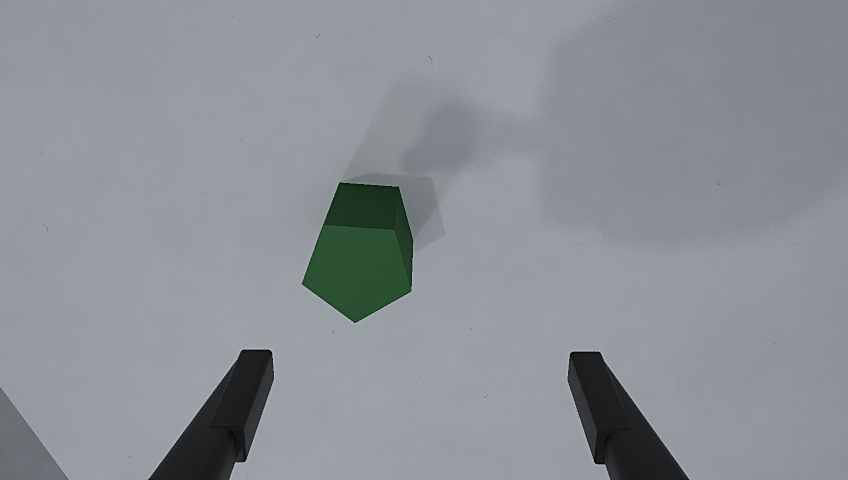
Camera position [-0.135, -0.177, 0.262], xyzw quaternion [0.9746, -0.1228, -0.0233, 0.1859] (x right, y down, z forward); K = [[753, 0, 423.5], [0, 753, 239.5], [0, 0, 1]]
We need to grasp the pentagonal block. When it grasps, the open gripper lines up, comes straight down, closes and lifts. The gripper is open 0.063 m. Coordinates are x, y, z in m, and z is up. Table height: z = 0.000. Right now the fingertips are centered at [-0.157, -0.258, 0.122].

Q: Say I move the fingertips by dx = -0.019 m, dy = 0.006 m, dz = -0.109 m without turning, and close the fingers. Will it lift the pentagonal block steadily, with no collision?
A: Yes
